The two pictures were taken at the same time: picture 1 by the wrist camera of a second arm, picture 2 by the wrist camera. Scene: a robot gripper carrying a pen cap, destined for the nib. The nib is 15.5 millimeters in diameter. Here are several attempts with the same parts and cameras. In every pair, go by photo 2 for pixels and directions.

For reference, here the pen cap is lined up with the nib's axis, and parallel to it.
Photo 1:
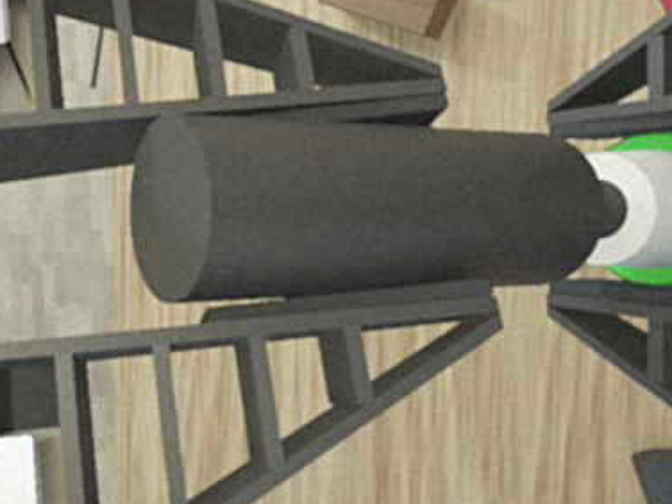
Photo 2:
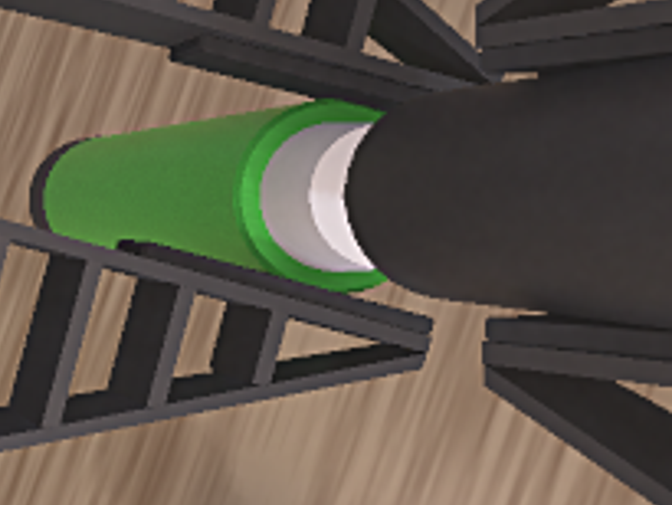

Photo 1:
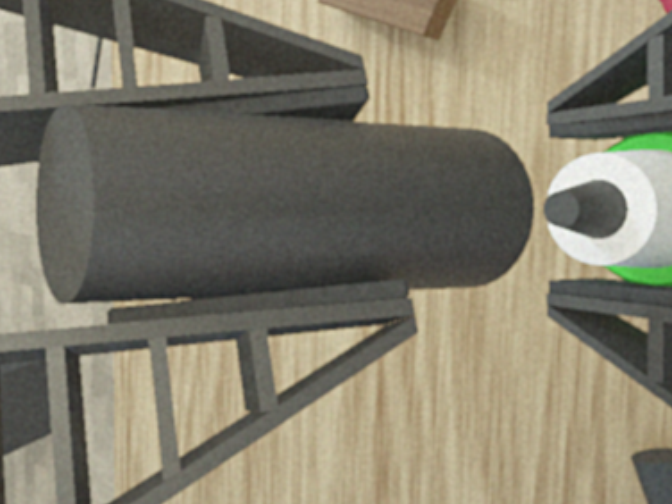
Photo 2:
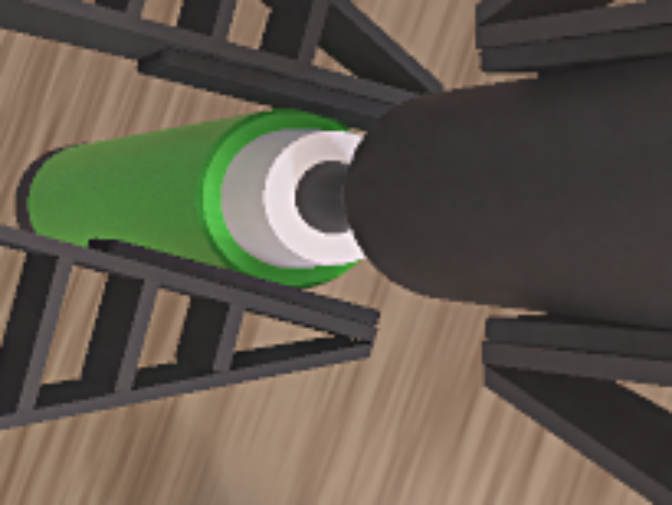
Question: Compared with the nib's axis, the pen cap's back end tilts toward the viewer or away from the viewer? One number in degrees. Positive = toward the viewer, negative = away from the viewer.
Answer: 0
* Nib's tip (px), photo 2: (363, 196)
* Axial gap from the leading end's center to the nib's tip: 15.4 mm

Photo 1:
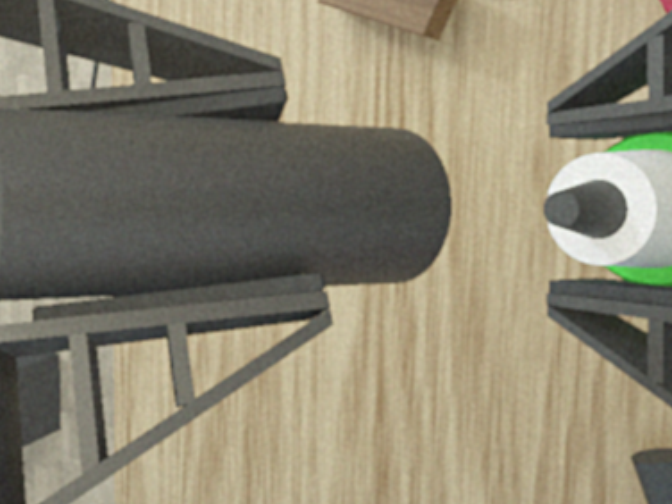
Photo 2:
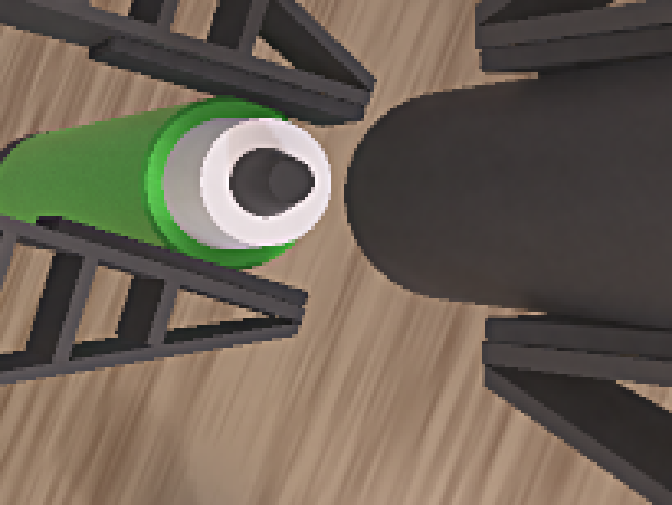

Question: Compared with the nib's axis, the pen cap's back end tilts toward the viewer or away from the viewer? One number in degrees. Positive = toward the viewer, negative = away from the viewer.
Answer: 0
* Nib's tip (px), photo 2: (291, 181)
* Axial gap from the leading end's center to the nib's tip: 22.0 mm

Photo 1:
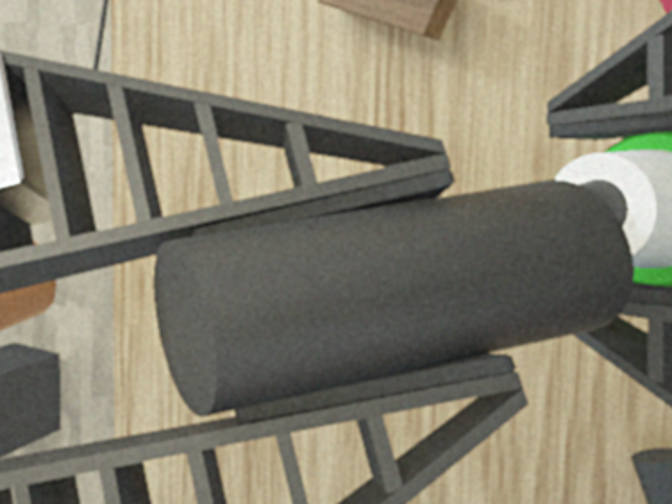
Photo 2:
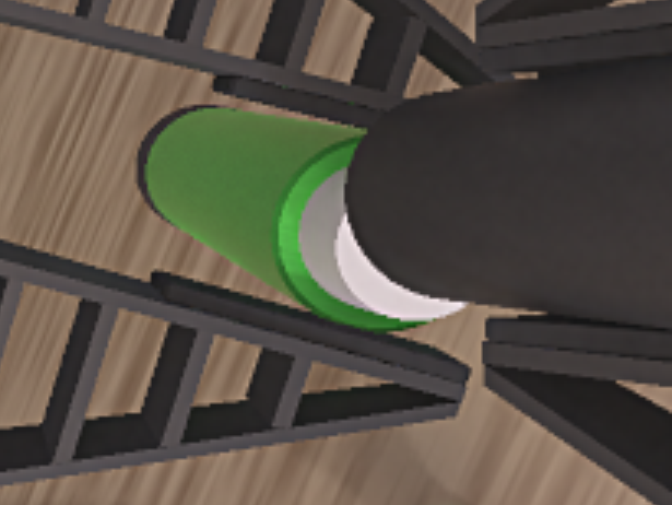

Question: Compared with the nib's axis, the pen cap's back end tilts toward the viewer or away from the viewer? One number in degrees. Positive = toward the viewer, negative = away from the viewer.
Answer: -7
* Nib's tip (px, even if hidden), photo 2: (443, 257)
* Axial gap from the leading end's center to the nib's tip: 1.8 mm
